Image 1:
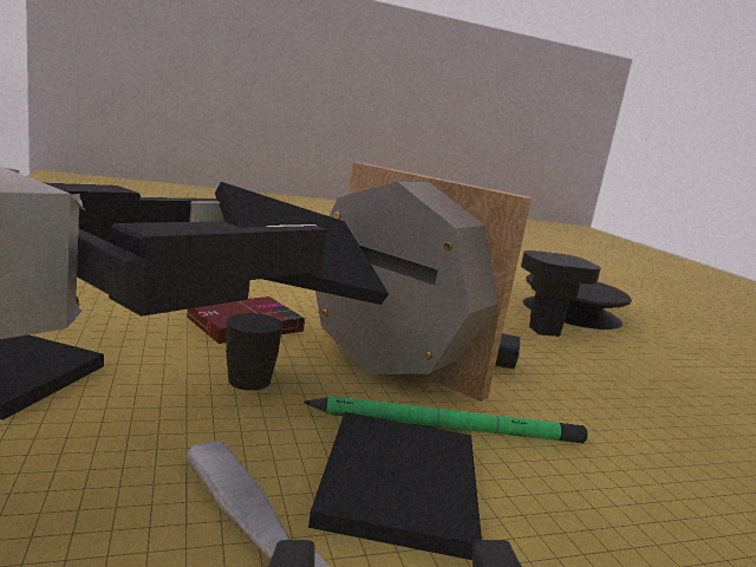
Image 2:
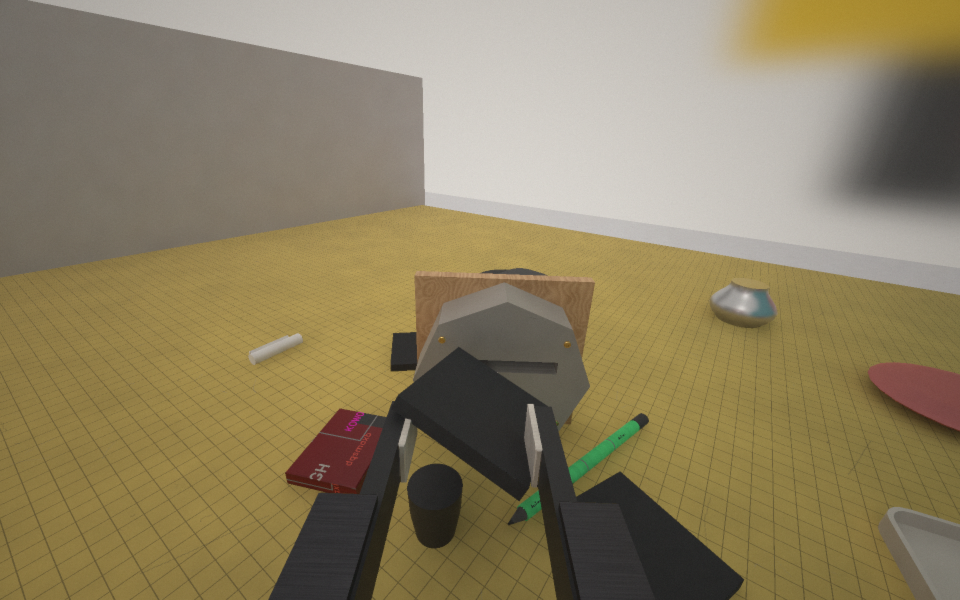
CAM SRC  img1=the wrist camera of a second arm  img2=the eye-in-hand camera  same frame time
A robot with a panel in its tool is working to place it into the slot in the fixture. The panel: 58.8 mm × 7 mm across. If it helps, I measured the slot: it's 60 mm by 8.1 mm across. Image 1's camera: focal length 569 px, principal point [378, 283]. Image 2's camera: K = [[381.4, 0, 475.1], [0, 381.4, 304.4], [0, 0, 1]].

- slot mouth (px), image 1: [388, 262]
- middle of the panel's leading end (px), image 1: [362, 260]
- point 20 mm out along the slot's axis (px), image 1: [364, 266]
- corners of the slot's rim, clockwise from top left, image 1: [346, 241], [437, 269], [434, 285], [344, 255]
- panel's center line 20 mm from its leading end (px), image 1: [330, 251]
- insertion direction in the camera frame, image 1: [0.61, -0.13, 0.78]
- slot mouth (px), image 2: [506, 366]
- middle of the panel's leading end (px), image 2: [499, 380]
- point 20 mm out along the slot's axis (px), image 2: [508, 387]
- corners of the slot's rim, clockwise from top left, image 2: [456, 359], [558, 362], [556, 374], [455, 370]
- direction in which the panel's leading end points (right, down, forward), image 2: [0.28, -0.15, 0.95]
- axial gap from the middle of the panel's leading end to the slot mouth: 16.2 mm
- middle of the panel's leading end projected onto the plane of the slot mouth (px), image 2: [498, 364]
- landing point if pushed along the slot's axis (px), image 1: [381, 257]

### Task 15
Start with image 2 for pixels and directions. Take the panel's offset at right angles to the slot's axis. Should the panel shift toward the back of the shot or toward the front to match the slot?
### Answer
Toward the back

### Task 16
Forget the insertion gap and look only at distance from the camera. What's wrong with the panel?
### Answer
Too close to the camera.

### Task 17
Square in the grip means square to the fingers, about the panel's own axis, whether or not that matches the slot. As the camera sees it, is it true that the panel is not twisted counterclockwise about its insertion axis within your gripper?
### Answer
Yes

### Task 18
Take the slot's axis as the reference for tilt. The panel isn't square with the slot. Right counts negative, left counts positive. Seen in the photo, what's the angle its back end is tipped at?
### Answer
14°

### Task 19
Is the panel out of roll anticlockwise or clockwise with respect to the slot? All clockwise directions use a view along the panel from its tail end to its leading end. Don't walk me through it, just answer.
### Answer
clockwise

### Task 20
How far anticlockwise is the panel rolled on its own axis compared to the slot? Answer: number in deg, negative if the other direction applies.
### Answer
-26

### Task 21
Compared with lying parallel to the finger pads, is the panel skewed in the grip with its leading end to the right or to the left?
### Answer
right

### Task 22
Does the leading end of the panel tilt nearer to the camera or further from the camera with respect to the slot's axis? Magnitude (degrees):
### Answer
further, 16 degrees

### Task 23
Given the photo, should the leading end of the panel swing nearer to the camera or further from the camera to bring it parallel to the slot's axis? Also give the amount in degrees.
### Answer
nearer, 16 degrees
